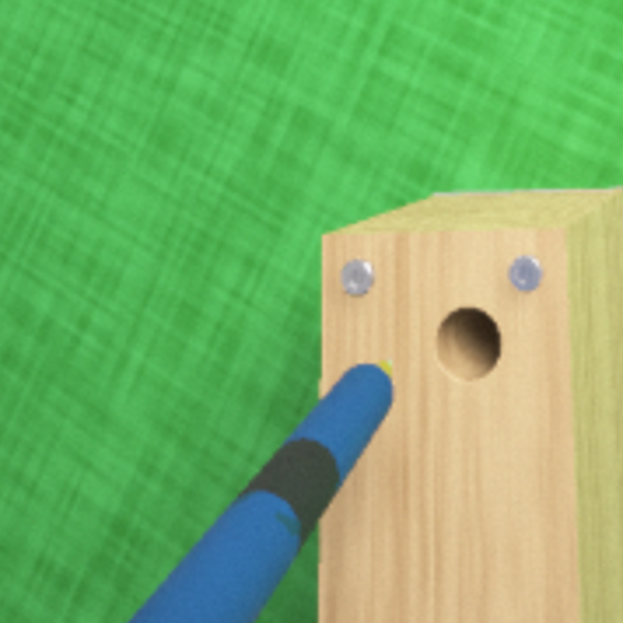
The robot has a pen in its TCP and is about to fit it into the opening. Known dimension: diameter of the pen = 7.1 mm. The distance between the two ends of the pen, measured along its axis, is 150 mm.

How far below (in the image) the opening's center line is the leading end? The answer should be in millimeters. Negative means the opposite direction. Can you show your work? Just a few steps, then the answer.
Leading end at [389, 362], opening at [467, 344]
Gap along the axis ≈ 2.1 mm
Pushed straight in, it lands at [395, 358]
Its miss has a component of 17.1 px toward the bottom of the picture
Scale that way ≈ 8.07 px/mm
Offset = 17.1 / 8.07 = 2.1 mm
Answer: 2.1

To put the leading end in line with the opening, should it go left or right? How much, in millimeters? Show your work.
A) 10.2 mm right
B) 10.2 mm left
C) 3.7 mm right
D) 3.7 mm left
Leading end at [389, 362], opening at [467, 344]
Gap along the axis ≈ 2.1 mm
Pushed straight in, it lands at [395, 358]
Its miss has a component of 72.5 px left
Scale that way ≈ 7.14 px/mm
Offset = 72.5 / 7.14 = 10.2 mm
Answer: A

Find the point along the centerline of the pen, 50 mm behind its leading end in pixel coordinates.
[285, 500]

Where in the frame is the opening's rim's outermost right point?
[500, 345]

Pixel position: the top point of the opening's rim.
[468, 307]

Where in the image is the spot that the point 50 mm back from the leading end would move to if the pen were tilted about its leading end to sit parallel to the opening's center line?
[194, 499]

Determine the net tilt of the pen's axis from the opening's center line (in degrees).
10°
